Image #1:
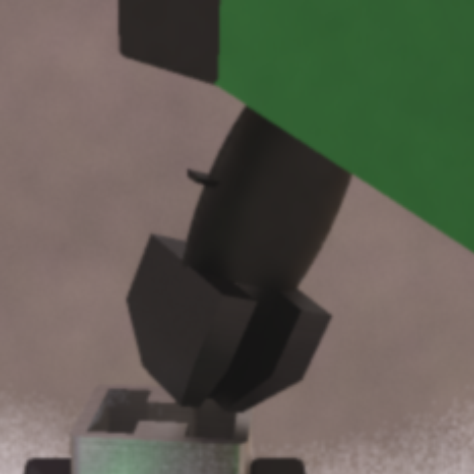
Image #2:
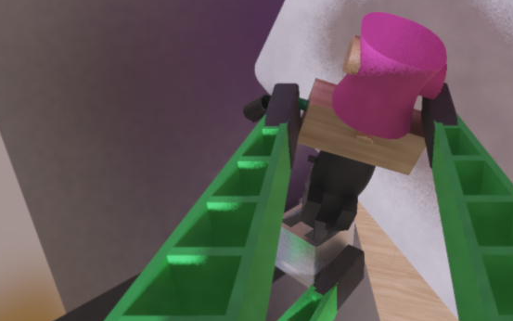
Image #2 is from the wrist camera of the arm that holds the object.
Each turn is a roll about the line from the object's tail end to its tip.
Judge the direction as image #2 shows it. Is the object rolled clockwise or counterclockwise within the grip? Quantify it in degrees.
Clockwise, 3°
